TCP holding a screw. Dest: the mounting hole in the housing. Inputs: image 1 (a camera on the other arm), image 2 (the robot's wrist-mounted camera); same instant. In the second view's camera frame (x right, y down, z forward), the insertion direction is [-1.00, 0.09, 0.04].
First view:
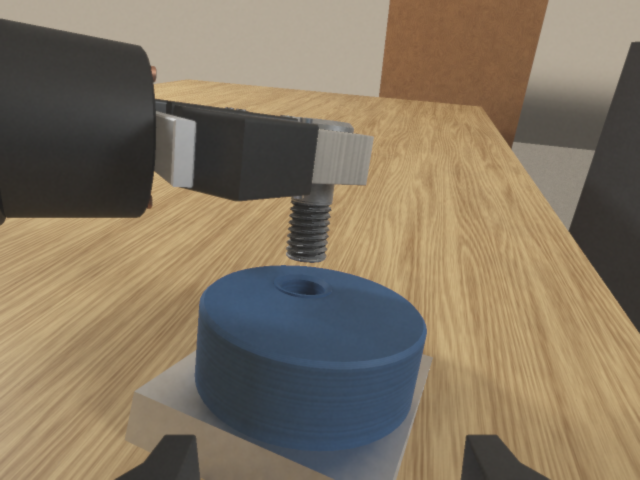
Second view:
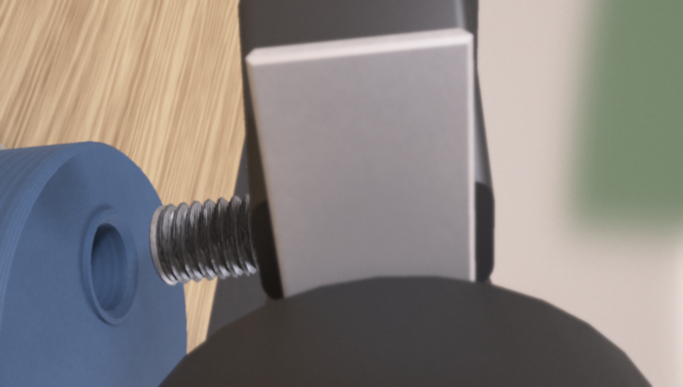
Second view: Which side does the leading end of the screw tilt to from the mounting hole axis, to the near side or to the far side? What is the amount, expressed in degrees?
1° to the far side
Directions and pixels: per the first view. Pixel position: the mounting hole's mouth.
[303, 284]
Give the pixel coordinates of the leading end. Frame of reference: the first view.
[305, 257]
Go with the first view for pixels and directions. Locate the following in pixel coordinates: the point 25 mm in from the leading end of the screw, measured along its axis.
[311, 205]
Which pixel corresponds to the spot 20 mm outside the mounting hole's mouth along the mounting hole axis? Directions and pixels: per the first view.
[308, 244]
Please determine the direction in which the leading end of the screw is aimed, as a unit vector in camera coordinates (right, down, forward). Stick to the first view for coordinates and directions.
[-0.11, 0.97, 0.23]
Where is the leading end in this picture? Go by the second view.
[164, 245]
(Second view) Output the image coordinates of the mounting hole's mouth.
[116, 265]
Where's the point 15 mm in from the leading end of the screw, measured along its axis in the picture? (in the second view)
[225, 237]
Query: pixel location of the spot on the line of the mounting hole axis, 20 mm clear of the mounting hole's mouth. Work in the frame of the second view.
[197, 258]
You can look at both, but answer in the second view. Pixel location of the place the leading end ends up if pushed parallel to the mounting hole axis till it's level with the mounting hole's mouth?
[115, 249]
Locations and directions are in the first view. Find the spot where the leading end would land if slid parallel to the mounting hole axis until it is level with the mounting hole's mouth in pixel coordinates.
[302, 280]
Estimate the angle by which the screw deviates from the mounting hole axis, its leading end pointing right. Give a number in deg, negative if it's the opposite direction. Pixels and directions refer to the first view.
1
